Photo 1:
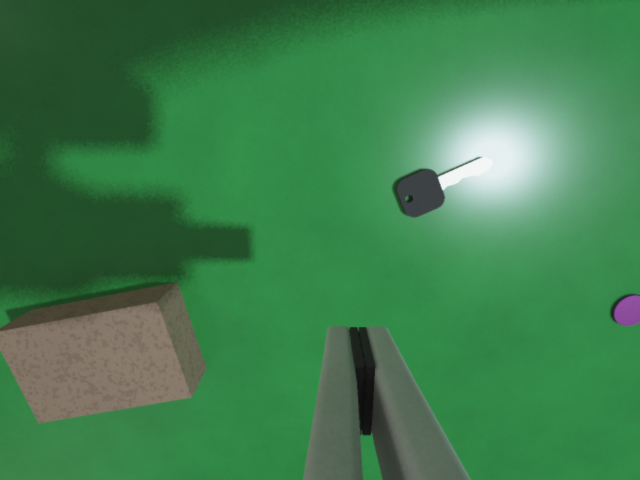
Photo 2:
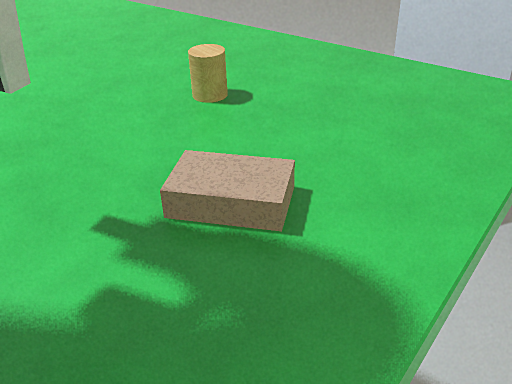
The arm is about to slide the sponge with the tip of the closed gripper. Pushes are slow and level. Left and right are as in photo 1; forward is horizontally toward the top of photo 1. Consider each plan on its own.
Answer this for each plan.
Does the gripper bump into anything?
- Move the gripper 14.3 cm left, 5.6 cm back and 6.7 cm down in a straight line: No.
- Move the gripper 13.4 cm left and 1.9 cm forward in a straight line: No.
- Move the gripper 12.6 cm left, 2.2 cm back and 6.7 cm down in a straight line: No.
